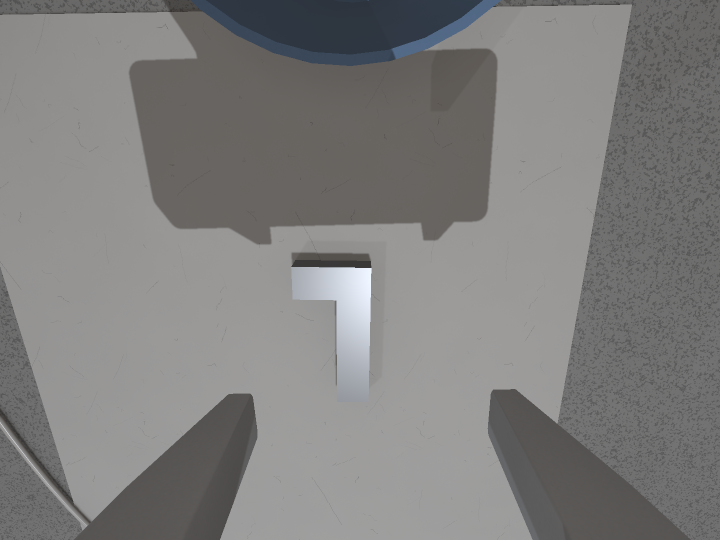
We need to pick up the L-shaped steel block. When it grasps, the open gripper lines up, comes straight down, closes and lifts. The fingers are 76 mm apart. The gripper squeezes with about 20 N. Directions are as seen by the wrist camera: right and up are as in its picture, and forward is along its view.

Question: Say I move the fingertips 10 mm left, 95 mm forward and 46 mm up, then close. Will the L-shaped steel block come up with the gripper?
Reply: Yes.

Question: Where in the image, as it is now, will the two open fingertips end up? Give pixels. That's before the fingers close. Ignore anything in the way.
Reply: (283, 272) and (416, 269)

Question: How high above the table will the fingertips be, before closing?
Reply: 7 mm
